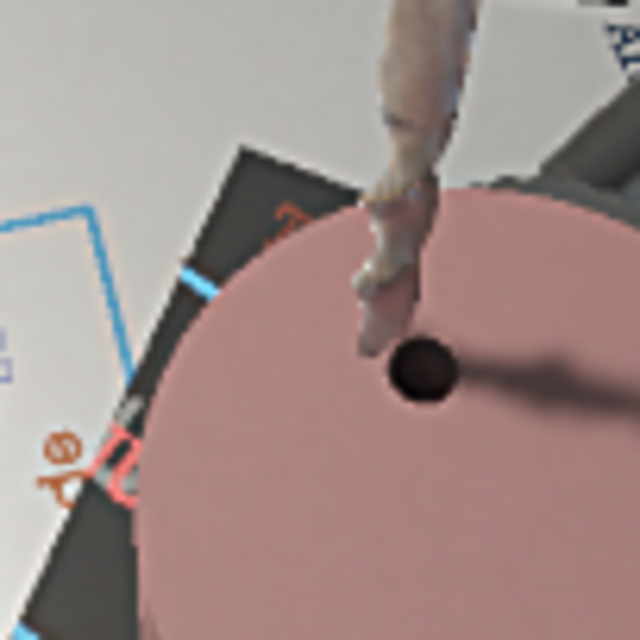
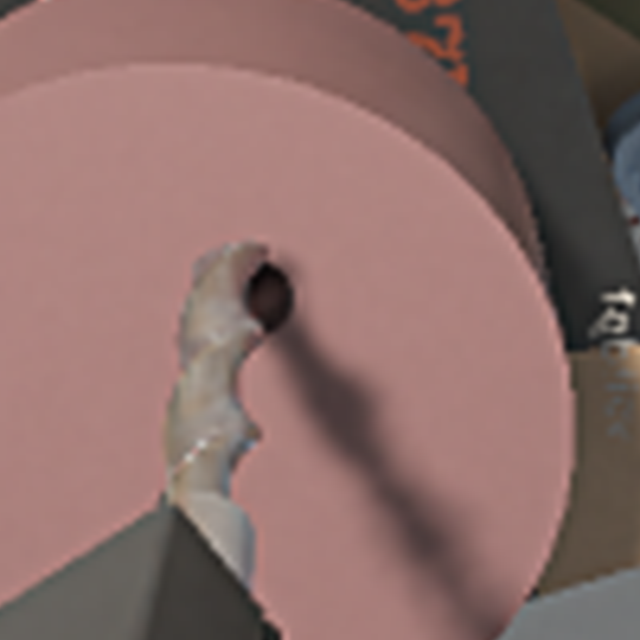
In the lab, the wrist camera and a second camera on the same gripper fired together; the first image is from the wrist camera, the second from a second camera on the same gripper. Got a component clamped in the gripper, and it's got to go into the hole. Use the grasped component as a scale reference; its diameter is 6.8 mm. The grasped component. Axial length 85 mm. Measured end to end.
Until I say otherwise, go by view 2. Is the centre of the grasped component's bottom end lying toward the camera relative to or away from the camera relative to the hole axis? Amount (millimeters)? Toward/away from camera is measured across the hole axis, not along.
toward, 5 mm

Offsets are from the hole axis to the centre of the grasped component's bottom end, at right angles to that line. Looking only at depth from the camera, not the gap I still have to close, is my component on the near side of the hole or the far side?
It's on the near side.

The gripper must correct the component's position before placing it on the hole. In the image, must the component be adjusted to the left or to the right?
To the right

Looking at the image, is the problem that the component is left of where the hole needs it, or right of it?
It's left of it.

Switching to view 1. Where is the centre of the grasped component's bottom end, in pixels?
(377, 329)

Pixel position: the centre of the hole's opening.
(423, 370)

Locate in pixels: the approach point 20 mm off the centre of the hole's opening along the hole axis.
(442, 283)

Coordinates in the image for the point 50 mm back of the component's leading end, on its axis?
(422, 69)

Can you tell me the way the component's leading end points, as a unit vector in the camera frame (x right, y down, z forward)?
[0.02, 0.55, 0.83]

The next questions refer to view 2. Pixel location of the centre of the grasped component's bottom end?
(230, 261)

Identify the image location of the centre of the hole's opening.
(251, 298)

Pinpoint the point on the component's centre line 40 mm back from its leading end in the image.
(206, 487)

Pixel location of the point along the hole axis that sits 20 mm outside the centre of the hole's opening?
(243, 399)

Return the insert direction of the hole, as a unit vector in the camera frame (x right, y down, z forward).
[-0.01, -0.37, 0.93]

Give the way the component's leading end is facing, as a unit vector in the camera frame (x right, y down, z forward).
[-0.01, -0.37, 0.93]

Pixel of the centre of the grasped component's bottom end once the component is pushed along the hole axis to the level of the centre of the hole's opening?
(232, 241)

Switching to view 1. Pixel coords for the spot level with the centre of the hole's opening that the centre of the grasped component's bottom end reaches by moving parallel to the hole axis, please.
(373, 347)
